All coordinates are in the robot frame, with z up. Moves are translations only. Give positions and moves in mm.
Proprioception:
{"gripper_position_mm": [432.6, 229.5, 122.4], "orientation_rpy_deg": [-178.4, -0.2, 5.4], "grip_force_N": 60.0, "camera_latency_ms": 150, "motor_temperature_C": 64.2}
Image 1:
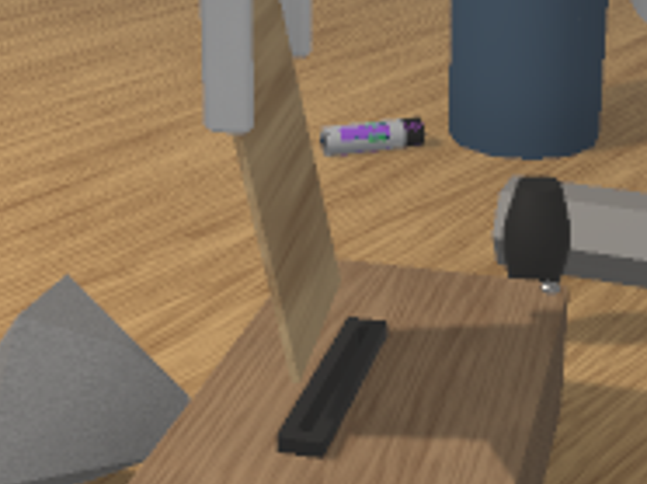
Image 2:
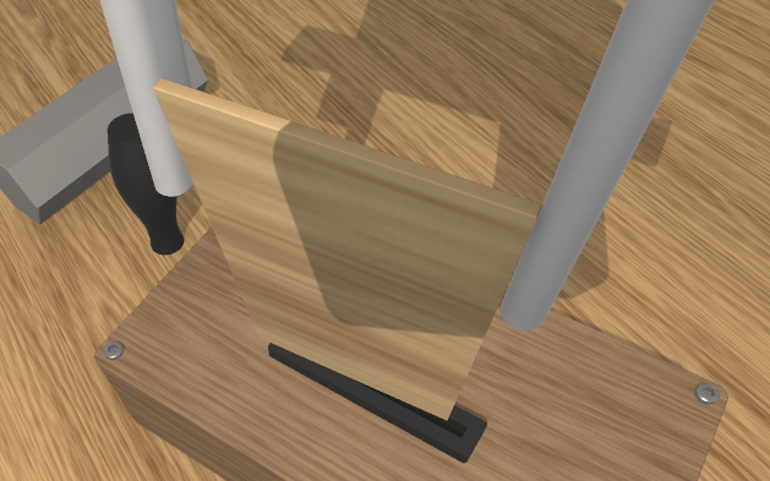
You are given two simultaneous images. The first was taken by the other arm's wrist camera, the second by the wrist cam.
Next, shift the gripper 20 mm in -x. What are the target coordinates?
[412.6, 229.5, 122.4]
